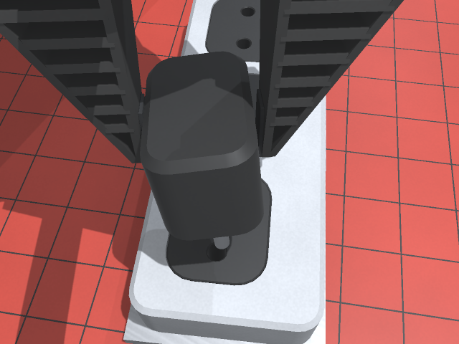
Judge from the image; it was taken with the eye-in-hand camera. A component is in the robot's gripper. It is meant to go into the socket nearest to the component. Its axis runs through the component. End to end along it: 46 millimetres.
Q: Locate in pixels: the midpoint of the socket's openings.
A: (220, 223)
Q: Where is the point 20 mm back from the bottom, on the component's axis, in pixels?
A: (211, 174)
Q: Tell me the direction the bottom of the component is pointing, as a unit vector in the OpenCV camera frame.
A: [0.11, 0.65, 0.75]
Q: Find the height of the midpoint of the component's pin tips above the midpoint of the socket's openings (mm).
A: 5 mm
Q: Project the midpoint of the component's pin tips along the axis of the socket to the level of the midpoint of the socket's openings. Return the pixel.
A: (221, 224)
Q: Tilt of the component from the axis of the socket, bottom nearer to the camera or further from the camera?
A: nearer
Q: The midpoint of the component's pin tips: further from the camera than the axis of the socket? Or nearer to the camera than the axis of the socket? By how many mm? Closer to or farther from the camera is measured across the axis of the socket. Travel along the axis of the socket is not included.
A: 0 mm
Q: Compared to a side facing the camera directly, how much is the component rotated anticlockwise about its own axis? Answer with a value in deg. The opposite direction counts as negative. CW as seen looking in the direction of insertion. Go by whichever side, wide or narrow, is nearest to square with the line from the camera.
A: -7
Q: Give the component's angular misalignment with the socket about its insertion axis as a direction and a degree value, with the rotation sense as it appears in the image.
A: anticlockwise 10 deg
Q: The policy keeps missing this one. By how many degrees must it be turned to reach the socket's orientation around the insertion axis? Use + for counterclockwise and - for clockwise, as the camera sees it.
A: -10°
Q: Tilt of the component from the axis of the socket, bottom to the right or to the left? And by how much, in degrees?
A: right, 5 deg
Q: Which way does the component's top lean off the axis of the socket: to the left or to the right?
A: left
